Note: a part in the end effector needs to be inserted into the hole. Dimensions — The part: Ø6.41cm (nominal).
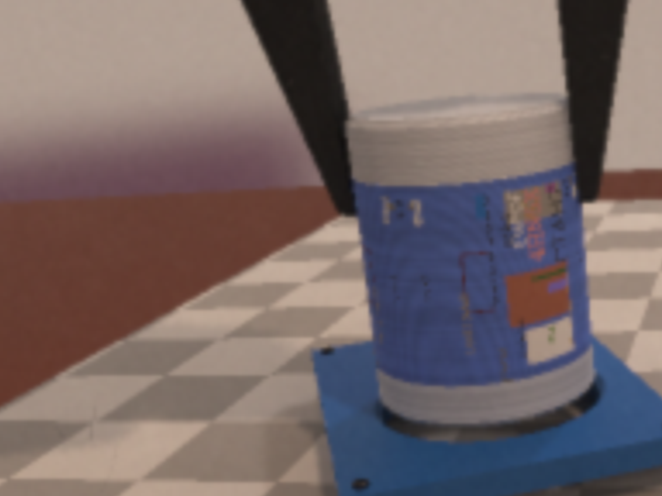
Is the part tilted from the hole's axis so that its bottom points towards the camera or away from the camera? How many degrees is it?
0°
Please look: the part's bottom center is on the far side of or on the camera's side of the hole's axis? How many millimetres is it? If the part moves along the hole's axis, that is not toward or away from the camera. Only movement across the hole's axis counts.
Can't tell exactly from this view: probably between 3 mm to the camera's side and 10 mm to the far side. I'd look again from closer, or from another side.
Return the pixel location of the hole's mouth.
(490, 394)
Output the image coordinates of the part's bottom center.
(488, 387)
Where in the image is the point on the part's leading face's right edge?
(587, 376)
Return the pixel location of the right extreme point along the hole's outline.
(597, 382)
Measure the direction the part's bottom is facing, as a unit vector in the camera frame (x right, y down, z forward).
[0.08, 0.97, 0.24]
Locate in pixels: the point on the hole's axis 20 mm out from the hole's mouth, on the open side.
(483, 330)
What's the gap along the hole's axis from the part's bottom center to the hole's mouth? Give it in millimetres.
2 mm
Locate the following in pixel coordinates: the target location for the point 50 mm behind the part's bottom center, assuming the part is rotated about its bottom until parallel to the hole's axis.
(471, 224)
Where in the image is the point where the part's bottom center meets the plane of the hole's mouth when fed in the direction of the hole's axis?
(488, 394)
